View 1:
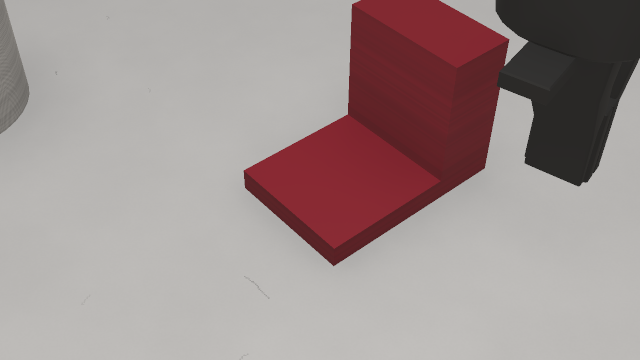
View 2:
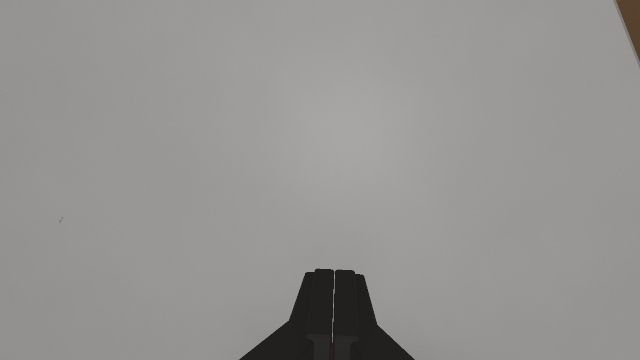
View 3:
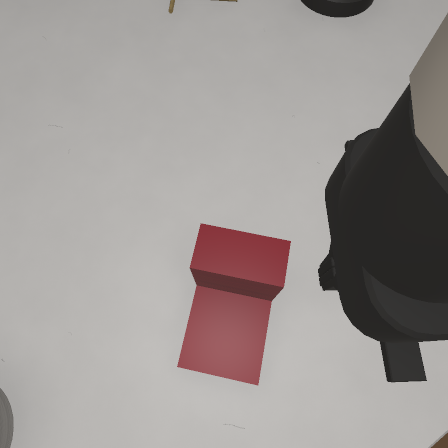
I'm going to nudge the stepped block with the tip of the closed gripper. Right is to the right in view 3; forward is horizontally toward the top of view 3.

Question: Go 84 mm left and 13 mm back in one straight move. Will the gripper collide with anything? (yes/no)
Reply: yes
